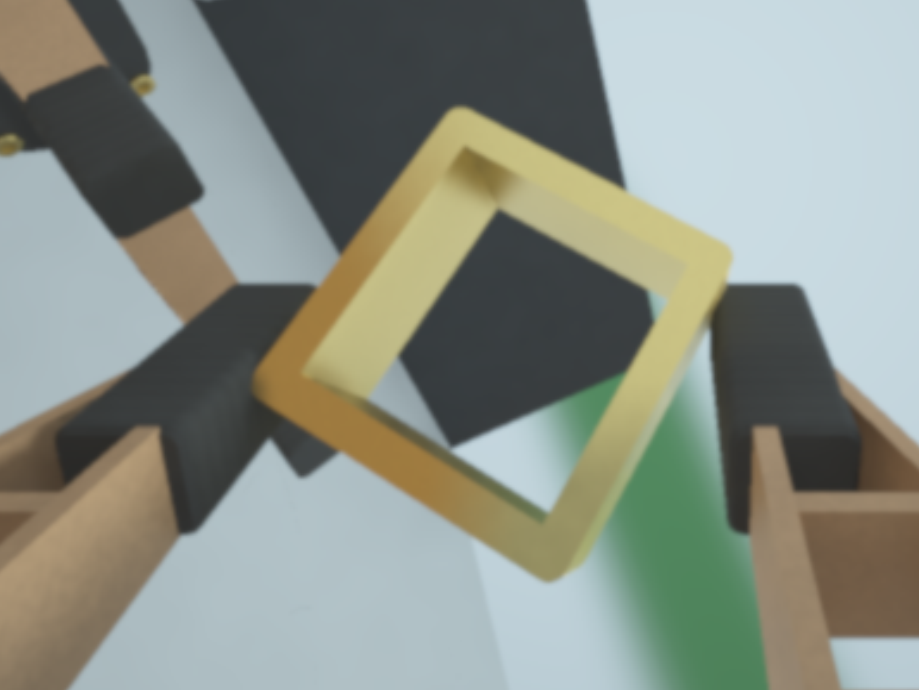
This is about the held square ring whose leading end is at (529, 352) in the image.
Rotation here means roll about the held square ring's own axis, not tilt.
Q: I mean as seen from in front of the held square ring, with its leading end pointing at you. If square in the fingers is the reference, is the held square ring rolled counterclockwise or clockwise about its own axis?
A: counterclockwise
